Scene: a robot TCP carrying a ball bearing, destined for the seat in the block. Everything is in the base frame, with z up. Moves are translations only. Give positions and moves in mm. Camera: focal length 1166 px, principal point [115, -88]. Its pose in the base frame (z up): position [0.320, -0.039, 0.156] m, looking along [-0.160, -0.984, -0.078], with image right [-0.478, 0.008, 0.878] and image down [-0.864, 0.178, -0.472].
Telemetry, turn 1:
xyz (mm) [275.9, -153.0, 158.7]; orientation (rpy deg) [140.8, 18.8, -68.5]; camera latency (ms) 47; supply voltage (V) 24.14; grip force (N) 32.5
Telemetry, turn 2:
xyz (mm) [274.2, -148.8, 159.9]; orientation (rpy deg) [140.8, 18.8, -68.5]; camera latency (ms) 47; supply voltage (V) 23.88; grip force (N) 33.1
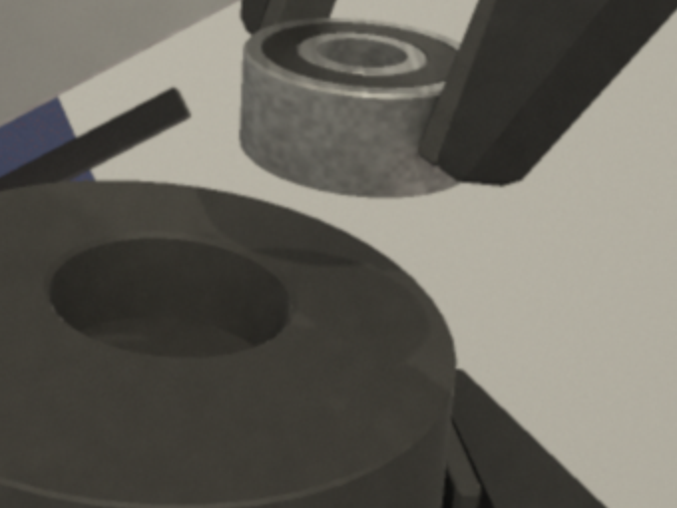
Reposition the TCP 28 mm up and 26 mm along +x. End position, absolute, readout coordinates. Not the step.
[300.2, -148.8, 187.9]

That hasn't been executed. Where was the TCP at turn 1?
[275.9, -153.0, 158.7]
